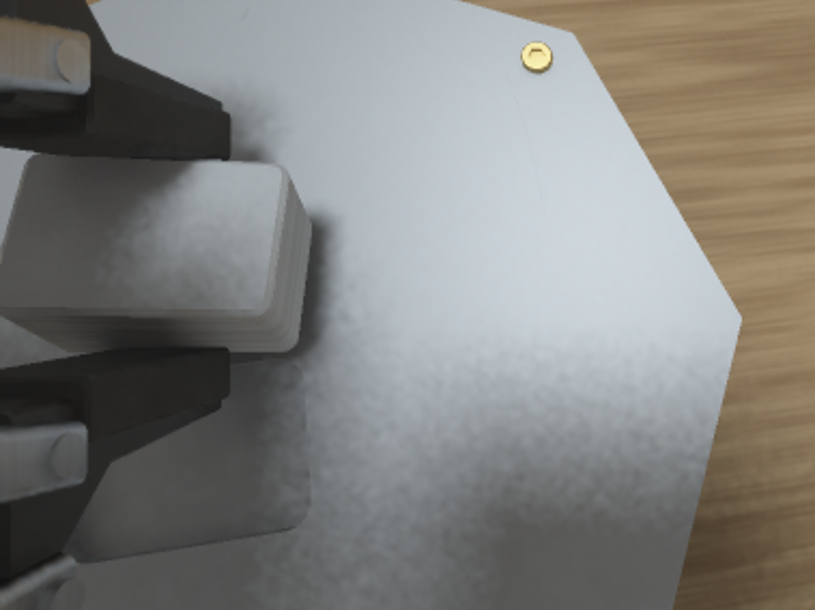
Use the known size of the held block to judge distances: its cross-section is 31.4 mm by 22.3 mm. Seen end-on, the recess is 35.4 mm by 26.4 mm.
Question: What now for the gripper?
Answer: Tilt the held block's rear end 12 degrees down in the image and 8 degrees farther from the camera, pivoting on its leading end. Roll it 7 degrees counterclockwise, as seen from its rear end. Shift the held block 26.5 mm down in the image. Then slide it straight in.
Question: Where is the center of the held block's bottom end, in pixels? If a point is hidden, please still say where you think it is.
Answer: [194, 281]
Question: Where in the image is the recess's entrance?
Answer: [185, 457]
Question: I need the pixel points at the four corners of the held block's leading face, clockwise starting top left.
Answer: [96, 215], [308, 222], [292, 348], [64, 348]
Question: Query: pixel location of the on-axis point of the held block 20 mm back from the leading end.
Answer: [149, 233]
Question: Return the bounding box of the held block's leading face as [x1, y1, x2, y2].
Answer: [64, 215, 308, 348]
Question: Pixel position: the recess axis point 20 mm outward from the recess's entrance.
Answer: [108, 473]
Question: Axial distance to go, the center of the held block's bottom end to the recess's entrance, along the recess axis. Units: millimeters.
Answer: 5.4 mm
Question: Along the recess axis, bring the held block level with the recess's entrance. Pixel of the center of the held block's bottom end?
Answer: [211, 285]
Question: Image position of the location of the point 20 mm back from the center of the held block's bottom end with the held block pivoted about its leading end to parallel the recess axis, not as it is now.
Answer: [117, 264]
